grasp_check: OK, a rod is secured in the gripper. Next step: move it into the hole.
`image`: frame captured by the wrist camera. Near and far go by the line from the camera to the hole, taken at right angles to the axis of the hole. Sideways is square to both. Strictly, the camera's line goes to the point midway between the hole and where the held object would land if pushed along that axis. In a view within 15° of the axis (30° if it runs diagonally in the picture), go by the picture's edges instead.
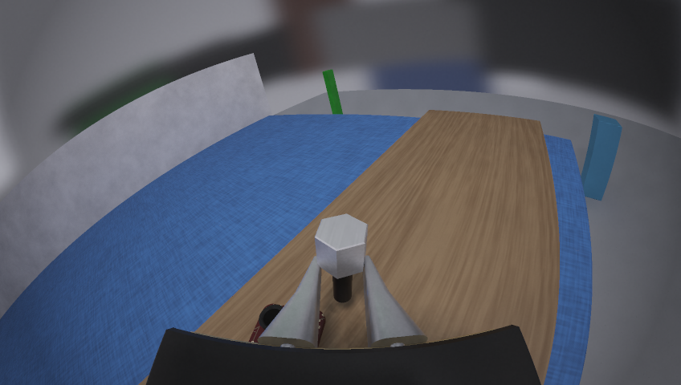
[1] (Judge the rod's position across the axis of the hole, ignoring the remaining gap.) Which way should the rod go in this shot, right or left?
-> It should go left.
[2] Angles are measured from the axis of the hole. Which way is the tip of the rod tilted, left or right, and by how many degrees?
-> Left, 10 degrees
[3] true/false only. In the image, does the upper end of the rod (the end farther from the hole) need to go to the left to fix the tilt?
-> true
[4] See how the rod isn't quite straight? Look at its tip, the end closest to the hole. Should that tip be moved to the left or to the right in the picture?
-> Right
